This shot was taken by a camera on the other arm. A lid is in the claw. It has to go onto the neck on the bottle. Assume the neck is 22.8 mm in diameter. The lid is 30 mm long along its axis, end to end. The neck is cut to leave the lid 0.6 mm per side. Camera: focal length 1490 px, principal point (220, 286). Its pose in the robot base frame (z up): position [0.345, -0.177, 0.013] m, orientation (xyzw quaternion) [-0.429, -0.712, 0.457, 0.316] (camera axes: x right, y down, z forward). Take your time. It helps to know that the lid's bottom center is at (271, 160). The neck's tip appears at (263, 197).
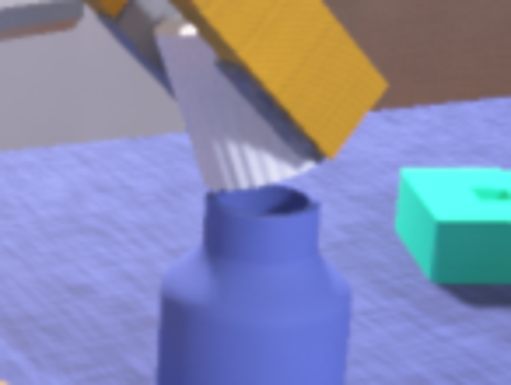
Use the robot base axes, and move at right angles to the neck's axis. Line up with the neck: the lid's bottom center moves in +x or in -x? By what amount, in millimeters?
-x, 1.5 mm

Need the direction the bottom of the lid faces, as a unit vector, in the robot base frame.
[-0.14, 0.32, -0.94]

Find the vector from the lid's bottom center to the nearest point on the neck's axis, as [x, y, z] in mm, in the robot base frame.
[-1.5, -1.8, 0.0]

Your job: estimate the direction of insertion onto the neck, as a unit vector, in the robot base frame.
[0.00, 0.00, -1.00]

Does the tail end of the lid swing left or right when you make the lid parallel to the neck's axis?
Right

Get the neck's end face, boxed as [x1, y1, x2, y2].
[207, 179, 319, 216]

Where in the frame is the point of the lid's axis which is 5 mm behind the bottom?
(264, 136)

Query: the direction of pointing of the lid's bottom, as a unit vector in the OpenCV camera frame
[0.29, 0.89, 0.36]

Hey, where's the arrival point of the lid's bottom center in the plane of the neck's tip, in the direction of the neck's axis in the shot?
(268, 201)

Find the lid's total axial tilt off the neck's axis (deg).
20°
